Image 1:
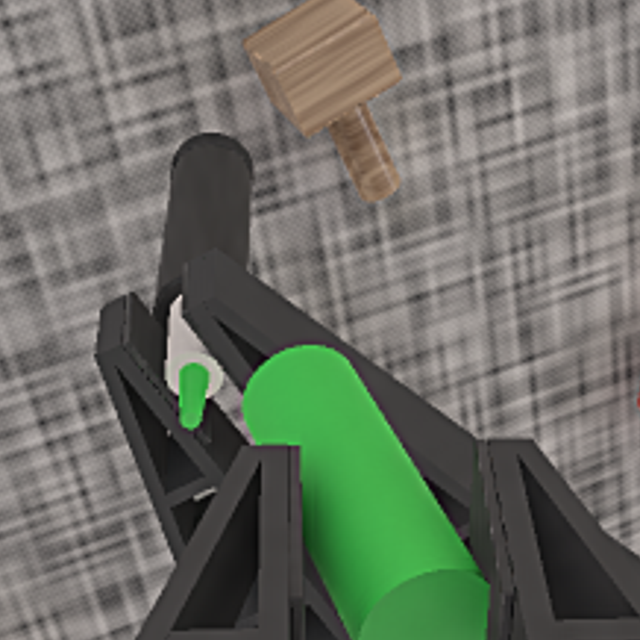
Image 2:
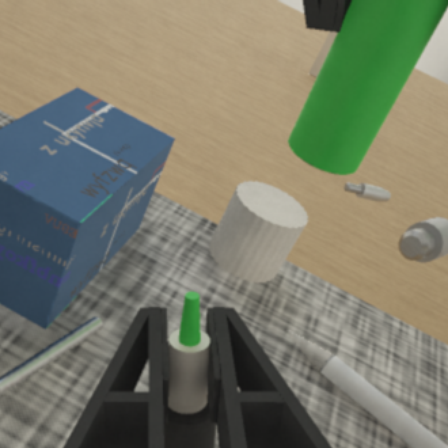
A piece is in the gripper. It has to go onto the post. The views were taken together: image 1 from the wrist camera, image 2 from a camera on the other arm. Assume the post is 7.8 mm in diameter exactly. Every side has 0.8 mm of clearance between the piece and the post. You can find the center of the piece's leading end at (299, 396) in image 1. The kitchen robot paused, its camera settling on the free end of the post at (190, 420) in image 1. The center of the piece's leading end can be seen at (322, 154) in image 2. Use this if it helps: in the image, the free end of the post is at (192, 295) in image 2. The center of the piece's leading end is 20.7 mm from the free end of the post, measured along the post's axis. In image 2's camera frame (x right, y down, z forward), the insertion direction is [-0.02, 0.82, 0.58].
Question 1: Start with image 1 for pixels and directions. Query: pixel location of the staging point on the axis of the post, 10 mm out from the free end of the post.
(185, 473)
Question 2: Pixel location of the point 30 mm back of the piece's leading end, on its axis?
(406, 588)
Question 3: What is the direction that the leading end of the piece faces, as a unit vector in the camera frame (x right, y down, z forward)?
[-0.31, -0.56, 0.77]
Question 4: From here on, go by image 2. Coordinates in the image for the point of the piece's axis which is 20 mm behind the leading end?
(386, 28)
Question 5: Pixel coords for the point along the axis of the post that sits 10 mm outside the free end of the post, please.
(195, 241)
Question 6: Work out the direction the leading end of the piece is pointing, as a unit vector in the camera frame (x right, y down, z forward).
[-0.28, 0.71, 0.65]
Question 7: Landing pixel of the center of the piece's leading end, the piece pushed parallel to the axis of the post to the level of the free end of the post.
(302, 267)
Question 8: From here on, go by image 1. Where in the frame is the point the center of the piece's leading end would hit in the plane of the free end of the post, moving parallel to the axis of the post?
(298, 287)
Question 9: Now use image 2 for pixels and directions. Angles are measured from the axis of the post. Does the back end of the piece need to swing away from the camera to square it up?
Yes
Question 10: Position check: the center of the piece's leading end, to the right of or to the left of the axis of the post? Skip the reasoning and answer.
Right
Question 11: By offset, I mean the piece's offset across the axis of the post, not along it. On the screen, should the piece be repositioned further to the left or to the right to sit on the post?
It should be repositioned further to the left.
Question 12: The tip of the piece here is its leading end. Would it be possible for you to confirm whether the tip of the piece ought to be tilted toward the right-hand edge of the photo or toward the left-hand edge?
It ought to be tilted toward the right-hand edge.
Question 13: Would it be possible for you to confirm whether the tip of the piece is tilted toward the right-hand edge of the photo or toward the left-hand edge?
It is tilted toward the left-hand edge.
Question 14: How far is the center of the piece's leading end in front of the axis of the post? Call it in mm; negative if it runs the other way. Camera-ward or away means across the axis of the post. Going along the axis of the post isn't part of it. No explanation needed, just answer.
-12.7
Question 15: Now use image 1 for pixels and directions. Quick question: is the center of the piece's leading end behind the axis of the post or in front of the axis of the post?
In front
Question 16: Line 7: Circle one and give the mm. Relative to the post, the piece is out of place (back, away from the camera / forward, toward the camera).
Forward, toward the camera, 18.8 mm
